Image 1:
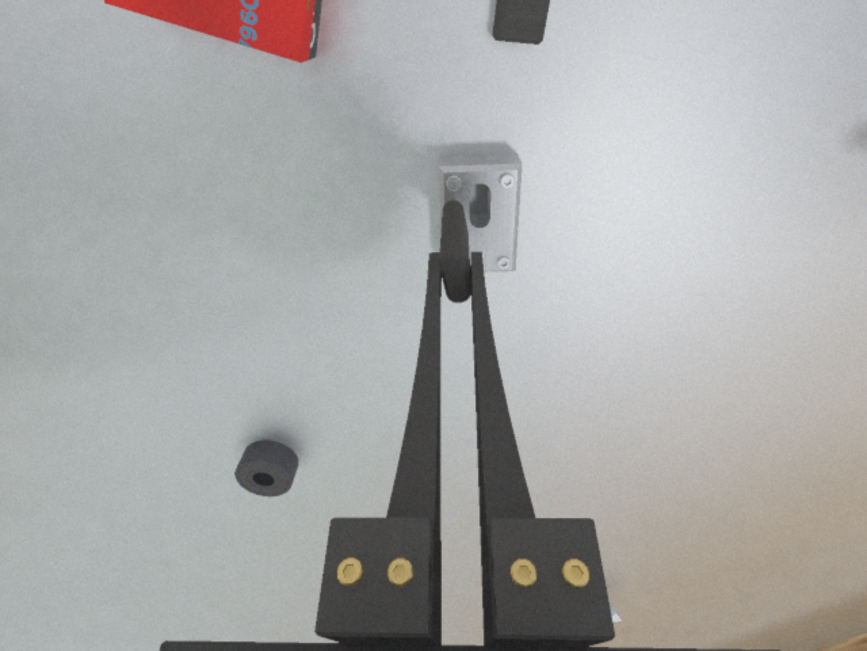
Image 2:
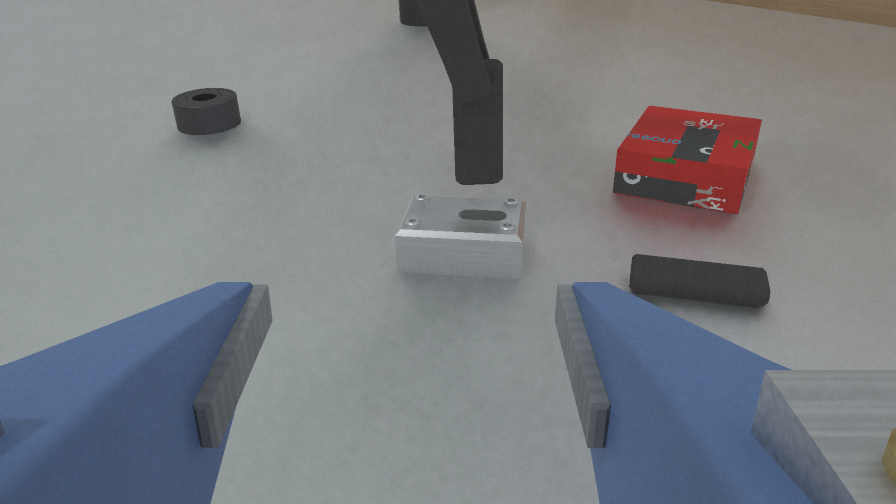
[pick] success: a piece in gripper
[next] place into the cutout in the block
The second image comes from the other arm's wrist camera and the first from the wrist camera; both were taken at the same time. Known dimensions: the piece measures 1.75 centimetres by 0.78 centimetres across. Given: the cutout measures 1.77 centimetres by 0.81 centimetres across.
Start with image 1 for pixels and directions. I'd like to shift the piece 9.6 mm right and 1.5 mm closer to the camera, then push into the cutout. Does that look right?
Not yet. Roll the piece 10 degrees clockwise, as seen from its back end. Then make that move, and push it straight in.

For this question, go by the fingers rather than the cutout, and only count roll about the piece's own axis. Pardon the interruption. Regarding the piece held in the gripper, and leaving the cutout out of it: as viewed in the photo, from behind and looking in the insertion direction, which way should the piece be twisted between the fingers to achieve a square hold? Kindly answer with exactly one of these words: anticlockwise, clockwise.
clockwise

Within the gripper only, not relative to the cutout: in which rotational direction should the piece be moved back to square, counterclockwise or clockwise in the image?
Clockwise
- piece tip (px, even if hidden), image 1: [455, 221]
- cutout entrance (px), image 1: [480, 206]
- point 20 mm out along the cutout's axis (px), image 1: [483, 226]
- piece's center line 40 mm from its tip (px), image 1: [455, 274]
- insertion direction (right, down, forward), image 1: [0.03, -0.56, 0.83]
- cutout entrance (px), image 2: [482, 215]
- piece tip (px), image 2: [479, 181]
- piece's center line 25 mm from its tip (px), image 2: [478, 115]
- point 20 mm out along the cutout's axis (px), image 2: [482, 163]
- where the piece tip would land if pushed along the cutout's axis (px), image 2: [479, 203]
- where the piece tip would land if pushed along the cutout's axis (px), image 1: [455, 212]

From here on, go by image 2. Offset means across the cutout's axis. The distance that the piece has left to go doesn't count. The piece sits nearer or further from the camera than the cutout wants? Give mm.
Further, 9.6 mm.

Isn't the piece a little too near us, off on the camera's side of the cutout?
No
